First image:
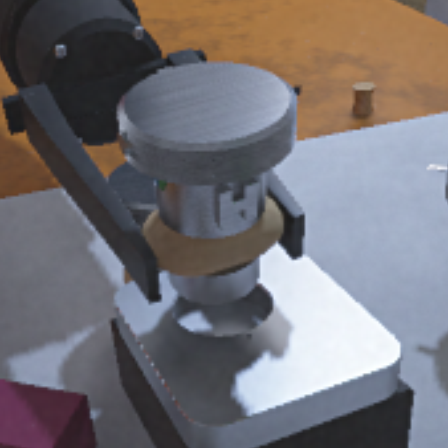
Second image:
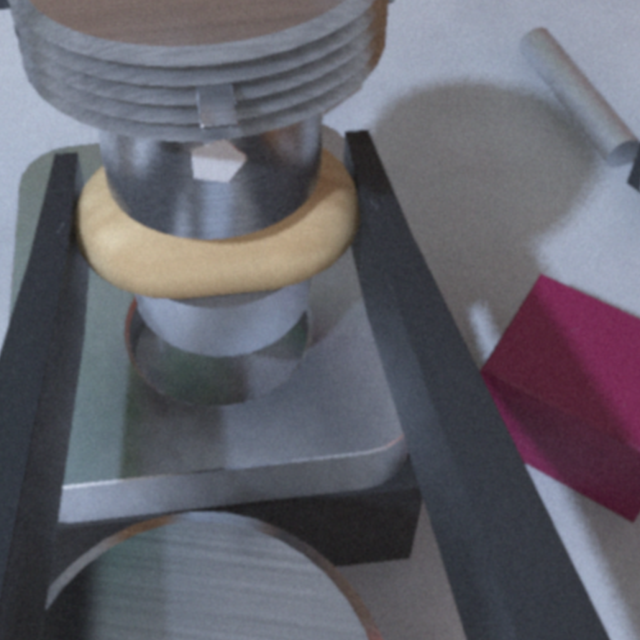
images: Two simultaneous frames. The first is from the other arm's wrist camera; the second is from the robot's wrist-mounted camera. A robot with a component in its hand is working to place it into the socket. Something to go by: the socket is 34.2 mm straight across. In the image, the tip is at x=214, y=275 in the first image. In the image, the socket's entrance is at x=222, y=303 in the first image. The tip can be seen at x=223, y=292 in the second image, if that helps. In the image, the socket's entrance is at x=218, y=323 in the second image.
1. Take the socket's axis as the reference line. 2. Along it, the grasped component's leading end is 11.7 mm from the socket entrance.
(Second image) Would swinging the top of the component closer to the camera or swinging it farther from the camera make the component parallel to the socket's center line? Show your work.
If it were straight, the component would be seen about 37° from end-on
It's seen about 43° from end-on
Its top leans 43 - 37 = 6° farther from the camera, so its tip points closer to the camera
Final answer: closer

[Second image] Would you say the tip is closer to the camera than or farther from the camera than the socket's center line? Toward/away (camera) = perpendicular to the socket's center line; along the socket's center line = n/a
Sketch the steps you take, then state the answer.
The second image: tip at x=223, y=292, socket at x=218, y=323
The first image: tip at x=214, y=275, socket at x=222, y=303
Let g be the gap along the axis, d the offset away from the second image's camera, and s the offset to the right in the second image
s ≈ 1.6 mm
In the second image it looks 5.5 mm out along the axis: 0.57 g + 0.82 d - 0.01 s = 5.5
In the first image it looks 9.8 mm out along the axis: 0.81 g - 0.55 d - 0.23 s = 9.8
Solving: g = 11.6 mm, d = -1.4 mm
Final answer: closer

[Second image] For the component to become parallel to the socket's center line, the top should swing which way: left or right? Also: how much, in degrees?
left, 1°
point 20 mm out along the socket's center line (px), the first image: x=218, y=255
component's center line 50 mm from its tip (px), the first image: x=208, y=148
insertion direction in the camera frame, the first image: [0.11, 0.81, 0.58]
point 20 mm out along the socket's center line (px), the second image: x=210, y=257
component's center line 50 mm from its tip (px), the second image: x=204, y=54
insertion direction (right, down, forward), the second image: [0.07, 0.68, 0.73]
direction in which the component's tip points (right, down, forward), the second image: [0.06, 0.75, 0.65]
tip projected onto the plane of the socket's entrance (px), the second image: x=227, y=329
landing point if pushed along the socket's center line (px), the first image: x=216, y=303

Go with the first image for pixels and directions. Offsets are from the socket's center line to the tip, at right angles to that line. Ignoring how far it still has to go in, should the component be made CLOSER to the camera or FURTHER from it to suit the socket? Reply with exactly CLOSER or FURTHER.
CLOSER

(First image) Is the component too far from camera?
Yes

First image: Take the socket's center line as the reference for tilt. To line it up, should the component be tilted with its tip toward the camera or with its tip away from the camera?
Tilt it 6° with its tip toward the camera.
